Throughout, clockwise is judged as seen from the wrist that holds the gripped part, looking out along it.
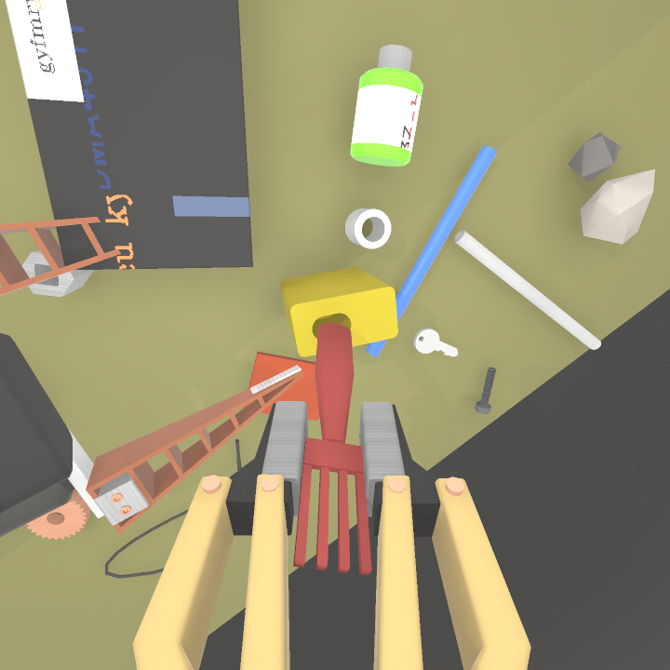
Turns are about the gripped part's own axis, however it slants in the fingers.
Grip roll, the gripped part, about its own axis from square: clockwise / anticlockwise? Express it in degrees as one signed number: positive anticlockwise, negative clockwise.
-12
